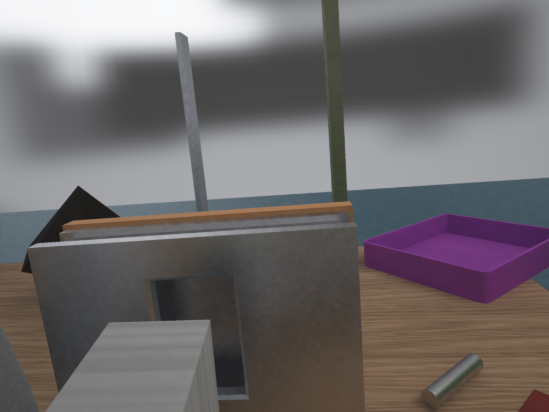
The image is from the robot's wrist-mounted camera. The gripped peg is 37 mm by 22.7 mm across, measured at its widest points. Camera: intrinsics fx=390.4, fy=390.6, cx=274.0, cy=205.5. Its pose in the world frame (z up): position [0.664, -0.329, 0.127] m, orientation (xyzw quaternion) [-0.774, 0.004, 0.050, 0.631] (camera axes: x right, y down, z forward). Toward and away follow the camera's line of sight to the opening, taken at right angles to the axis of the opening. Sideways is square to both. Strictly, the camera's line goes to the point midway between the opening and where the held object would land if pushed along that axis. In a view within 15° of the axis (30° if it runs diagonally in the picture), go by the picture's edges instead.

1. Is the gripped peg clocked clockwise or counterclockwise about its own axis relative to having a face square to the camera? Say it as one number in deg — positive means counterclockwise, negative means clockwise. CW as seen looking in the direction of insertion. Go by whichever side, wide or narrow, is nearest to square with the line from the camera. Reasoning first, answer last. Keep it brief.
Across its leading end, its midline runs from (121, 390) to (216, 387)
Square to the camera, that would run from (122, 374) to (214, 402)
So it's rolled about 23° counterclockwise
Answer: 23

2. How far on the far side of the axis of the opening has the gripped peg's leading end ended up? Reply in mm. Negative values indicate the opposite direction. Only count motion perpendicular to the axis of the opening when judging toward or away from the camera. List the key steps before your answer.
Leading end at (169, 389), opening at (198, 340)
Gap along the axis ≈ 26.9 mm
Pushed straight in, it lands at (197, 330)
Its miss has a component of 9.0 px towards the camera
Scale that way ≈ 2.94 px/mm
Offset = 9.0 / 2.94 = 3.1 mm
Answer: -3.1

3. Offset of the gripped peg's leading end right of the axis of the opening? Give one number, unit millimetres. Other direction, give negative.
-1.5

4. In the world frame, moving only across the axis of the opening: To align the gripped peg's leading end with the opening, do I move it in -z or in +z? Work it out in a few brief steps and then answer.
Move right ≈ 1.5 mm, along [0.87, 0.00, -0.50]
Move away from the camera ≈ 3.1 mm, along [-0.50, 0.00, -0.87]
z: 1.5 × -0.5 + 3.1 × -0.87 = -3.4 mm
Answer: -z

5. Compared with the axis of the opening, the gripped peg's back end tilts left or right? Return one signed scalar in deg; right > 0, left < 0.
5

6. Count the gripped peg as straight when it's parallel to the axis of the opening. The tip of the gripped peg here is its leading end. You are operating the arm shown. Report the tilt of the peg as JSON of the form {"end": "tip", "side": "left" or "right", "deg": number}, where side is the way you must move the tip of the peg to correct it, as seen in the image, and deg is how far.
{"end": "tip", "side": "right", "deg": 5}

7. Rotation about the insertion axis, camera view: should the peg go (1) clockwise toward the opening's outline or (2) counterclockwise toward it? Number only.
2

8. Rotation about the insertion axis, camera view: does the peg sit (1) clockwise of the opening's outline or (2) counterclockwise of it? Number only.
1

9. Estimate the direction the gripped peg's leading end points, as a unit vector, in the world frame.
[-0.04, 0.99, 0.10]

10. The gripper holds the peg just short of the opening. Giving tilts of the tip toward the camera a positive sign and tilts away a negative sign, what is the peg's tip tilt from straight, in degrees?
+4°

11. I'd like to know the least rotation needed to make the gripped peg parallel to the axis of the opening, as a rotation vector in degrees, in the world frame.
[-5, 0, -2]

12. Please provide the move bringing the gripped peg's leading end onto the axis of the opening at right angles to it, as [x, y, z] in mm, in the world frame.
[-0.2, 0.0, -3.4]

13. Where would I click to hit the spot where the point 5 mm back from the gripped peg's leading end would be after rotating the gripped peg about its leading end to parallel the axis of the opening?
(162, 403)

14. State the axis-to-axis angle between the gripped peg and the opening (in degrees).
6
